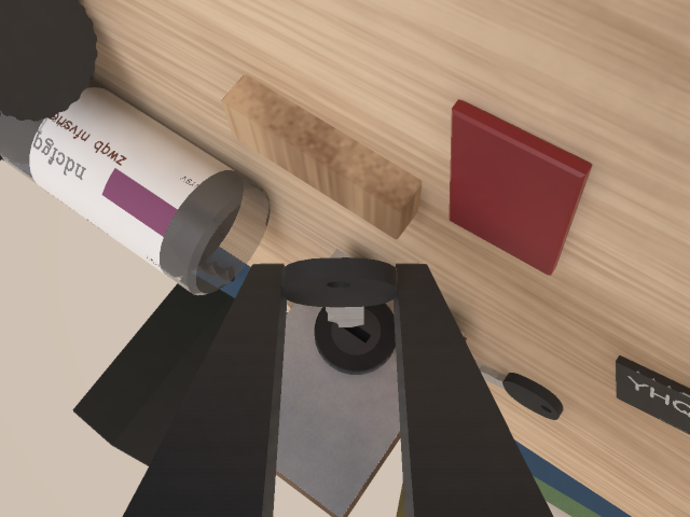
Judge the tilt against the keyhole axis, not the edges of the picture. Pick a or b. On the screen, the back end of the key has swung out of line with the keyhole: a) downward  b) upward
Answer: a
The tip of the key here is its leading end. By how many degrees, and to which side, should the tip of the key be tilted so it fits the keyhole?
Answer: 2° to the left
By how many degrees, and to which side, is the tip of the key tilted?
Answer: 2° to the right
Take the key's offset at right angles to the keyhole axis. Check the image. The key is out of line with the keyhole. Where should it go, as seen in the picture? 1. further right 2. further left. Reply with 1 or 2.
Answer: 1
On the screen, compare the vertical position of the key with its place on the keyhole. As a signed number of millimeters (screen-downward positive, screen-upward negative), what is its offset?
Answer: +11.7 mm
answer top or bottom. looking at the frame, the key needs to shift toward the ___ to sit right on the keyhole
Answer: top
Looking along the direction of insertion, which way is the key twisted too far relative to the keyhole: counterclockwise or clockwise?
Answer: counterclockwise
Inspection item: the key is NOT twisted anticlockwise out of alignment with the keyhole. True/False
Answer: False
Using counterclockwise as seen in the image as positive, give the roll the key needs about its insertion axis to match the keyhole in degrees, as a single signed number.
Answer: -35
